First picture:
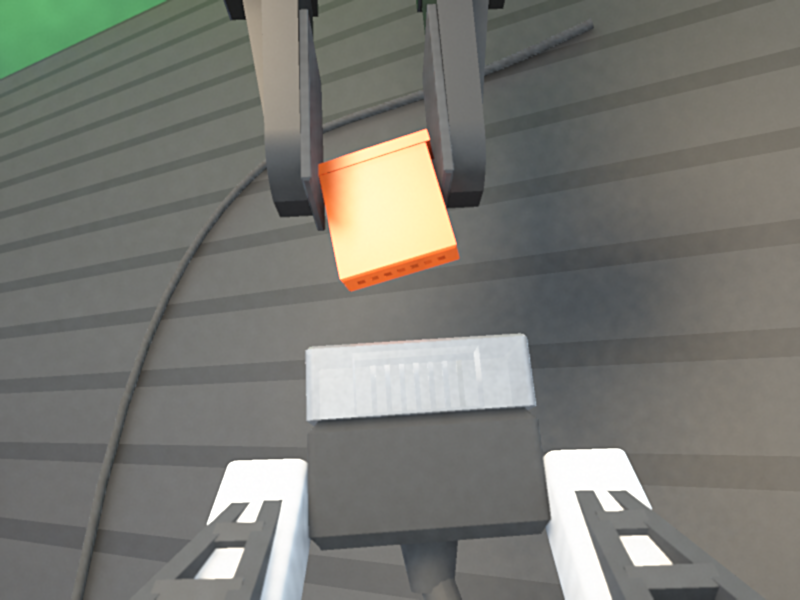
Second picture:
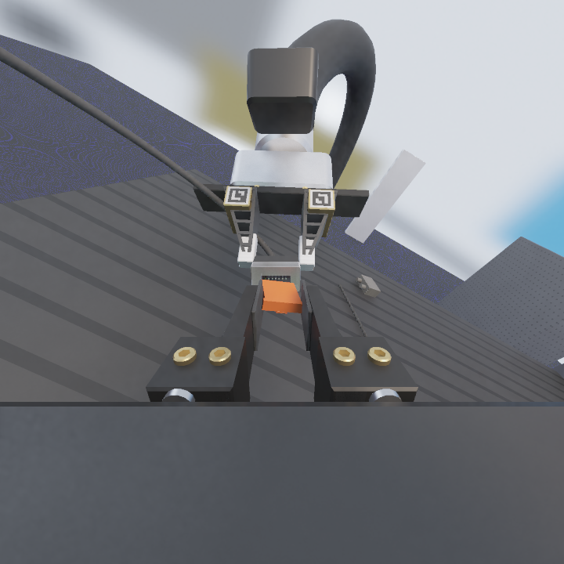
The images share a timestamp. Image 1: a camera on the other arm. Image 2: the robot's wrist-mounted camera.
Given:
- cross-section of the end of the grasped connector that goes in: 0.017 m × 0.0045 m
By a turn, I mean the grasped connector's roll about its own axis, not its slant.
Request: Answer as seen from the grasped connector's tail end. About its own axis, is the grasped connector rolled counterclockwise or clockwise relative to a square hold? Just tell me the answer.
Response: clockwise
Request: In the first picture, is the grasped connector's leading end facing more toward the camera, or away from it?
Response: toward
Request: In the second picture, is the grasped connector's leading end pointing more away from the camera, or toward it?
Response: away
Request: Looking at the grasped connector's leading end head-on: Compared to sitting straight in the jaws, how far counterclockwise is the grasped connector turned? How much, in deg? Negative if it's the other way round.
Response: 12
